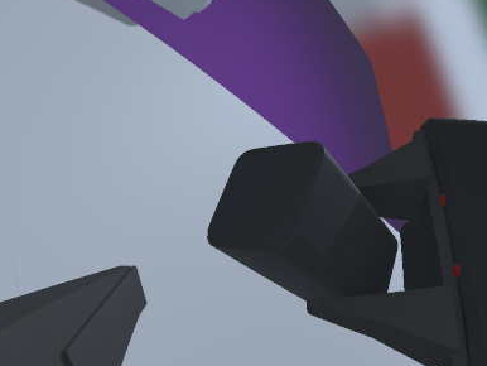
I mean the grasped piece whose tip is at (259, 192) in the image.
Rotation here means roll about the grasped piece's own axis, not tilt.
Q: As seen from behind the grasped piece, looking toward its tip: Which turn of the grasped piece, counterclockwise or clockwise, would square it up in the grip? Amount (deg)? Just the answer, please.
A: clockwise, 19°
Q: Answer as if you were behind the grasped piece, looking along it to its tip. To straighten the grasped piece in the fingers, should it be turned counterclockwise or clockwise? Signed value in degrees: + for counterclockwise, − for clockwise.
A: -19
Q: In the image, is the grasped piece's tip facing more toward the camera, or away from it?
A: toward
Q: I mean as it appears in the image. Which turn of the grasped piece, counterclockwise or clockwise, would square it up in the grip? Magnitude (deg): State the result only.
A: counterclockwise, 19°
